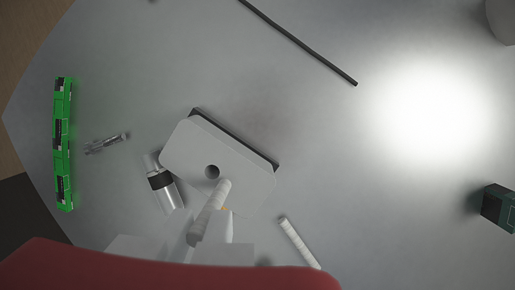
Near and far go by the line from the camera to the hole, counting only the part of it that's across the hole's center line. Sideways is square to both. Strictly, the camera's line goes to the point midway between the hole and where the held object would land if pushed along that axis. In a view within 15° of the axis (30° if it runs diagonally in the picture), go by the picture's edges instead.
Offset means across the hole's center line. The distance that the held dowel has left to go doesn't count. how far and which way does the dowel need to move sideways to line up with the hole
12.5 mm left

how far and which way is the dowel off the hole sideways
12.5 mm right

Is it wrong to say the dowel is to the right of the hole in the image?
No

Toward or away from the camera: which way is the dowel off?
Away from the camera

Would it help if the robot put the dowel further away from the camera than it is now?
No

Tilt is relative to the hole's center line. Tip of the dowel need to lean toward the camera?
No

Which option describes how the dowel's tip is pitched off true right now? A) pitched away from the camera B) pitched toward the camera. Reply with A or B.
B

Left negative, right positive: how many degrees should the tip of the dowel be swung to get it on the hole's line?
-5°

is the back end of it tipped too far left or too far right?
left

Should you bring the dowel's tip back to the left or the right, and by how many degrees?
The left, 5°
